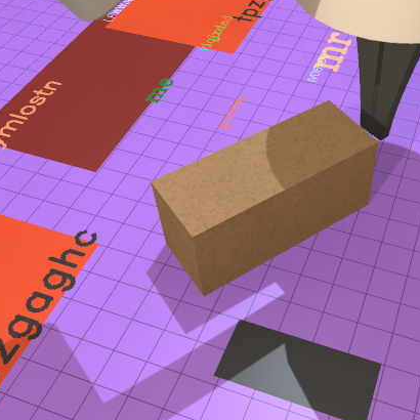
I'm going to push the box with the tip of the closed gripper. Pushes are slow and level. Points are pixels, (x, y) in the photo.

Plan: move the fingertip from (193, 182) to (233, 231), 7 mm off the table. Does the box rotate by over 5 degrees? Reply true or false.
true

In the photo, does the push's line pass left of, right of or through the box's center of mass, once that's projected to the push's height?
Left of it

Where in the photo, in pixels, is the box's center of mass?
(269, 194)

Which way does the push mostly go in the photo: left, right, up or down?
down
